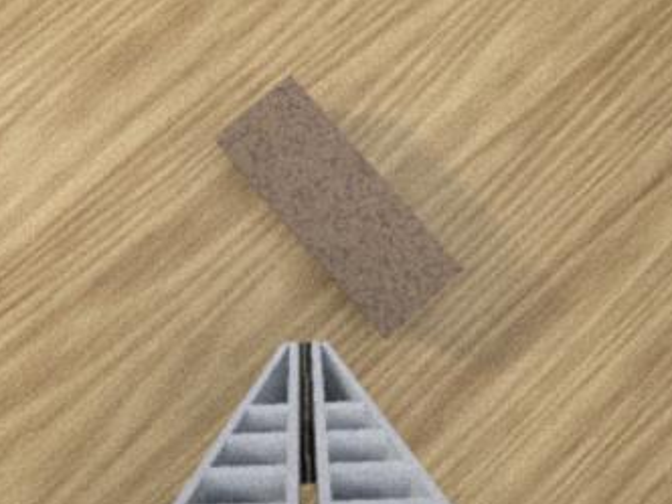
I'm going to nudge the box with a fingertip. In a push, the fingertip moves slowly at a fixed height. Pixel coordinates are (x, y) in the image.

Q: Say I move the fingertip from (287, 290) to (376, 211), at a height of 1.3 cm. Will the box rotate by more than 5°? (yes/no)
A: yes
